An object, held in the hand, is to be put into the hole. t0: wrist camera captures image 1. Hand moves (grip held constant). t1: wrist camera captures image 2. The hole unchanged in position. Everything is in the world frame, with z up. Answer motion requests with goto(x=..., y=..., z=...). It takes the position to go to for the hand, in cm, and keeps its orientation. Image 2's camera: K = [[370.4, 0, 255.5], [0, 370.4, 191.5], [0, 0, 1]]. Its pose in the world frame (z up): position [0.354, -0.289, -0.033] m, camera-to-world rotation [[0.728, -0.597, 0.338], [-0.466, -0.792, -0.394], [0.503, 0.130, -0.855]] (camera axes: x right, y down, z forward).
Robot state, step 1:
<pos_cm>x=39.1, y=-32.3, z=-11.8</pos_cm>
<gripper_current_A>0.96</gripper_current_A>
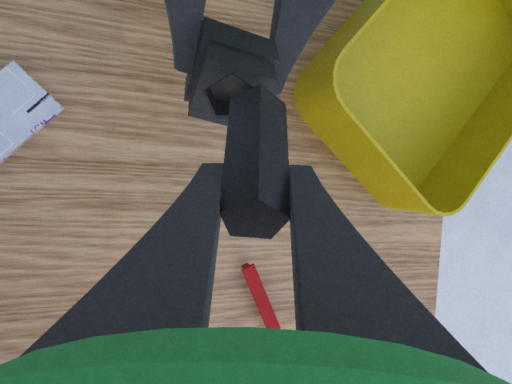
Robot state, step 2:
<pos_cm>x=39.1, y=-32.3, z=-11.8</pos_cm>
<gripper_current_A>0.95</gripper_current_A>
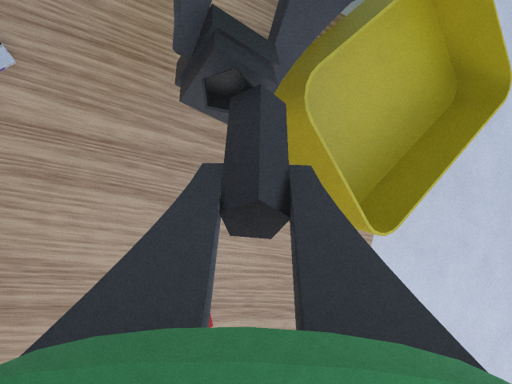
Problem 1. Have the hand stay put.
goto(x=39.1, y=-32.3, z=-11.8)
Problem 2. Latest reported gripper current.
0.95 A
